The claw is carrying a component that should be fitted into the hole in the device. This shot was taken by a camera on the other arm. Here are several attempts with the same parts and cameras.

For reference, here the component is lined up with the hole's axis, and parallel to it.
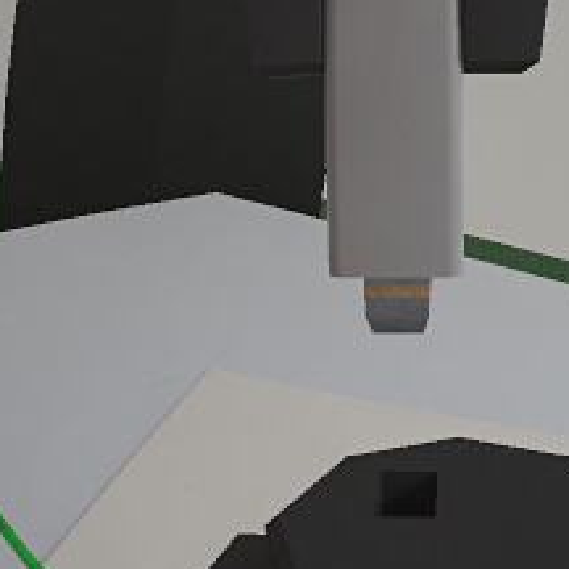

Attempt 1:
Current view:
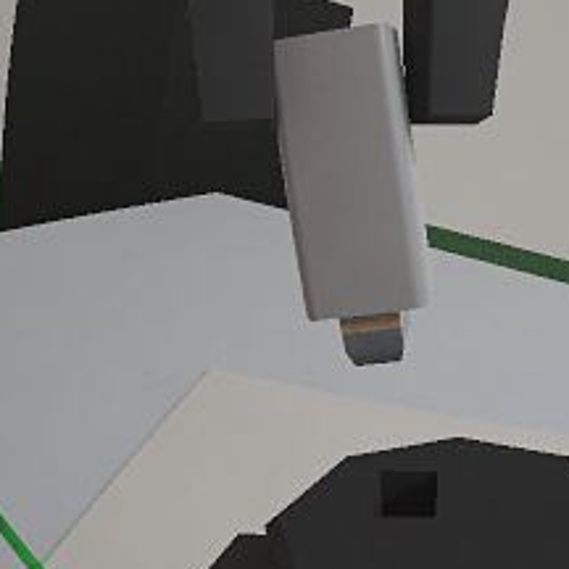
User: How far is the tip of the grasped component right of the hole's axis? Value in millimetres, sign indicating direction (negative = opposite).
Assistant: -2.2
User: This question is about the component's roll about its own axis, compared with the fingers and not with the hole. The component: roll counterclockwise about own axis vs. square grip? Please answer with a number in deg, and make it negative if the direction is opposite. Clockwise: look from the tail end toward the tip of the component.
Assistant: -20.0
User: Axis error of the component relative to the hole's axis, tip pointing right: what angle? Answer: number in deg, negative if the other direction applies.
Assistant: 7.2
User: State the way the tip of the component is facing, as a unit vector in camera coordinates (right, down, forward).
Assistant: [0.13, 0.96, 0.26]
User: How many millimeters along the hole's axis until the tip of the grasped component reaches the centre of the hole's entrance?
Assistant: 15.7 mm
